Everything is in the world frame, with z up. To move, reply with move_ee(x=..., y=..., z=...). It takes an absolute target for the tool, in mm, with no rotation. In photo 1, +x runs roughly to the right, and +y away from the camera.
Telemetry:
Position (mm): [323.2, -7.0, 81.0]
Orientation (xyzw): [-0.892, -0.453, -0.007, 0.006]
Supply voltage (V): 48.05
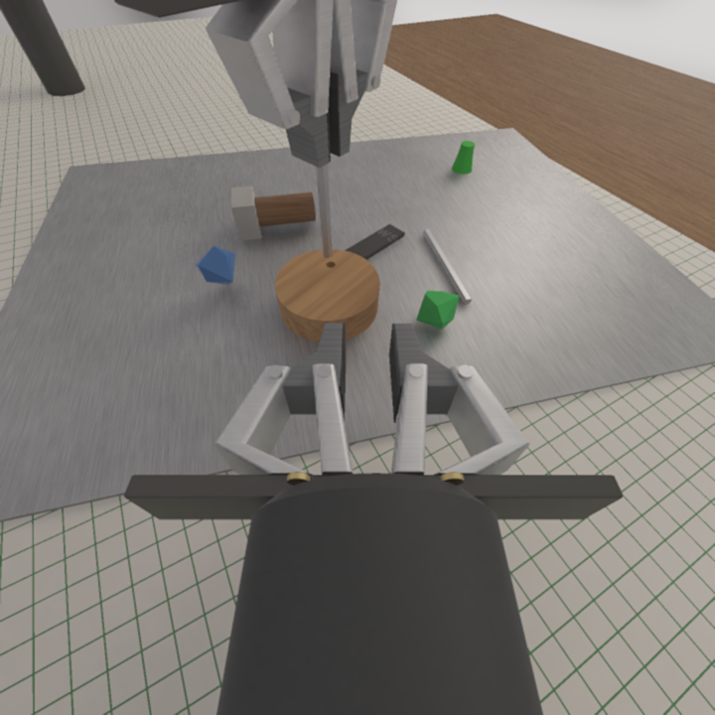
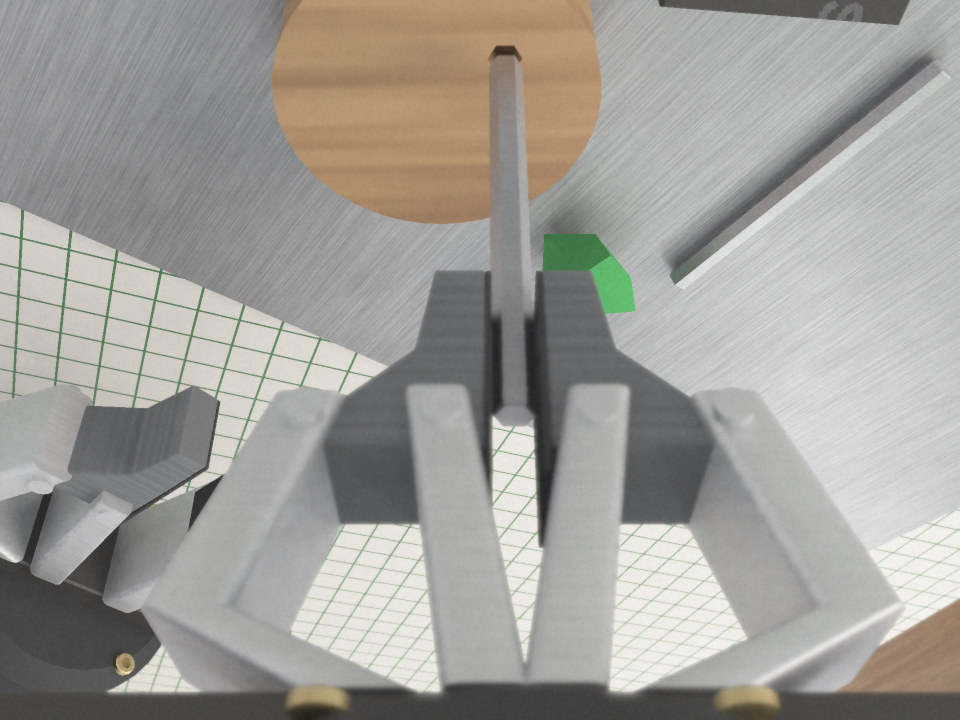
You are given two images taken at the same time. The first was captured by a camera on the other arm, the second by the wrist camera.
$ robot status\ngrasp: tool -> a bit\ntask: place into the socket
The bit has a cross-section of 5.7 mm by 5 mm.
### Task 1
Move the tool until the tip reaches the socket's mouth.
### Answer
move_ee(x=324.8, y=-8.1, z=75.6)
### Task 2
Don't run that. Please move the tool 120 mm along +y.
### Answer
move_ee(x=323.2, y=113.0, z=81.0)
